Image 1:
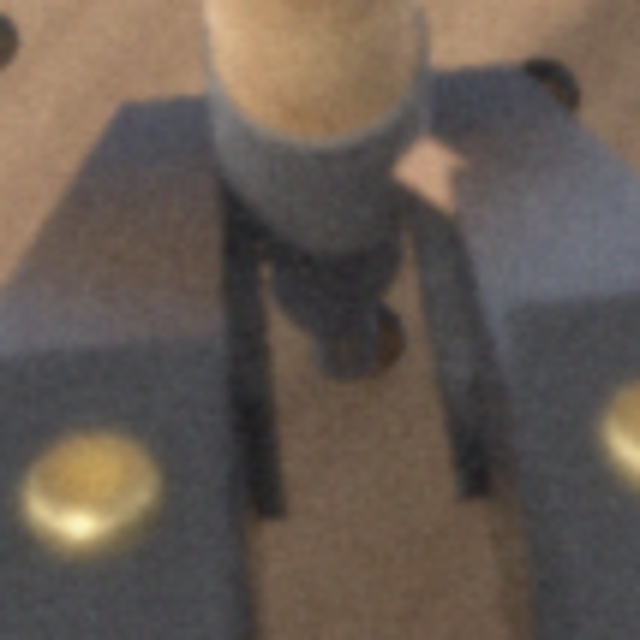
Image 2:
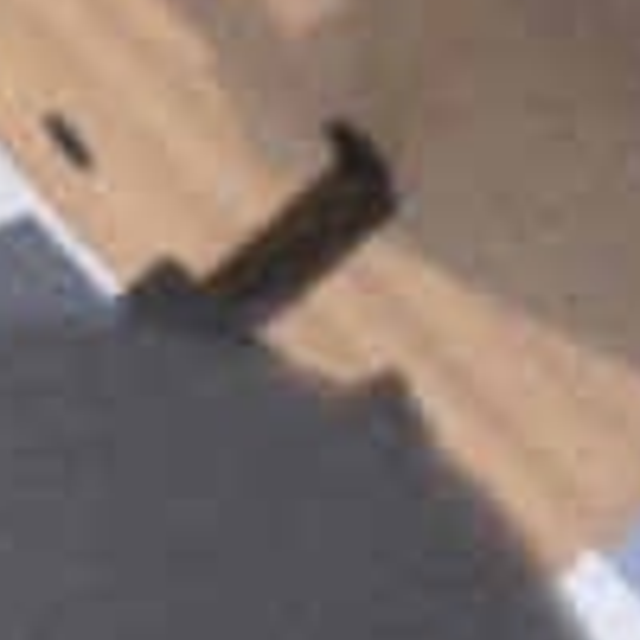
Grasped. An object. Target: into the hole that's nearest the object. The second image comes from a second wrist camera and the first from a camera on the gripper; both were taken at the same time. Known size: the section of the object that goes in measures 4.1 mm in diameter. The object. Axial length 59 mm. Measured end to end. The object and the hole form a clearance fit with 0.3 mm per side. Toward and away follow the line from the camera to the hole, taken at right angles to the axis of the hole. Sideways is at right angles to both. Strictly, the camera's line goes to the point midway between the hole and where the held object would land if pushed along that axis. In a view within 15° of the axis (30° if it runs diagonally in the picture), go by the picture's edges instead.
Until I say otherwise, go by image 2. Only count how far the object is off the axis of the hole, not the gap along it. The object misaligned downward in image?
Yes
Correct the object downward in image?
No
